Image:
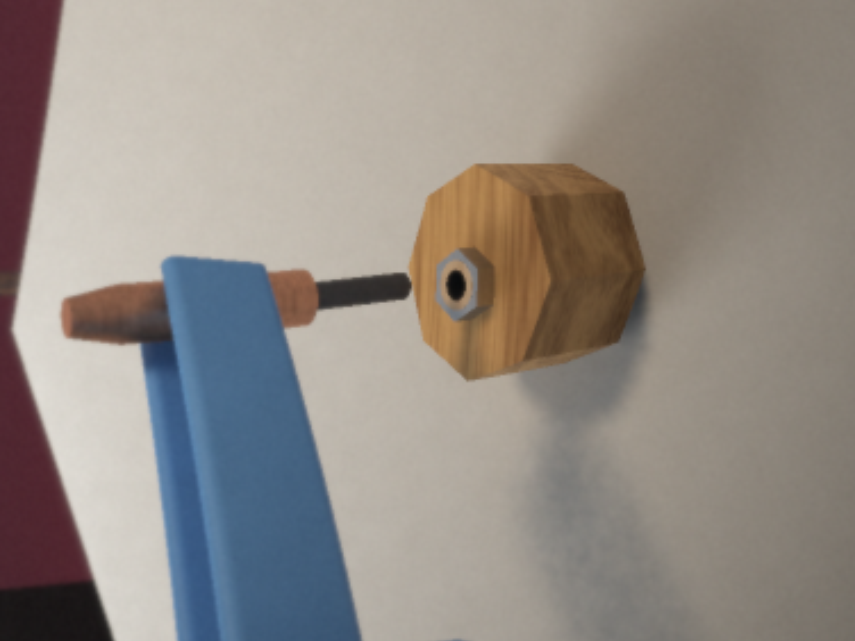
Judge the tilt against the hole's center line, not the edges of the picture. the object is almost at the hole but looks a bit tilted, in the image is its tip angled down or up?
its tip is angled up.
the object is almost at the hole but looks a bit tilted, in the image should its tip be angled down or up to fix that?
its tip should be angled down.
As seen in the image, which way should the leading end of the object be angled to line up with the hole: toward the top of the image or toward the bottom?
bottom
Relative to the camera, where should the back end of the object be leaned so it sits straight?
Toward the camera
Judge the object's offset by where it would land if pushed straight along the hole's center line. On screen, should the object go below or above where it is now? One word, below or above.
below
